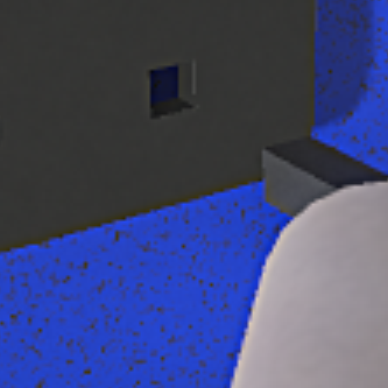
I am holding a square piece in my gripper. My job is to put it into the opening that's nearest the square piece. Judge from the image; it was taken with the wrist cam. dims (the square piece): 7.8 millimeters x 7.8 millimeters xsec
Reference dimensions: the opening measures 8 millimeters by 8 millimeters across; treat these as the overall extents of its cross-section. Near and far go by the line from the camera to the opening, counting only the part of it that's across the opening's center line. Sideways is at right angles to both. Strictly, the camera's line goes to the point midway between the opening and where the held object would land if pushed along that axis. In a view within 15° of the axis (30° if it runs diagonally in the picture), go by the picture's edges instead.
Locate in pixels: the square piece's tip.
[287, 168]

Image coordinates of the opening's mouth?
[173, 90]

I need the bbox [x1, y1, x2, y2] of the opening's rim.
[150, 61, 195, 118]

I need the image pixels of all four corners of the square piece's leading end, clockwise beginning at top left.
[262, 148], [309, 135], [311, 187], [264, 201]

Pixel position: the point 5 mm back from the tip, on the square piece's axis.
[307, 179]

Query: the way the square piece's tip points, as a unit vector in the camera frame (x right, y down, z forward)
[-0.64, -0.18, 0.75]

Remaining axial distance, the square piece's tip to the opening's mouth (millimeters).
33 mm

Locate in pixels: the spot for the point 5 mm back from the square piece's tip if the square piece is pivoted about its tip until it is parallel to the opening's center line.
[308, 181]

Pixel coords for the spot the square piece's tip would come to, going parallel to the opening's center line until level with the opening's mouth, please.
[169, 94]

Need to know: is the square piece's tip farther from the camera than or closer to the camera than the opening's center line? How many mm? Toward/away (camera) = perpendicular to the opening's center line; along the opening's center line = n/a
0 mm
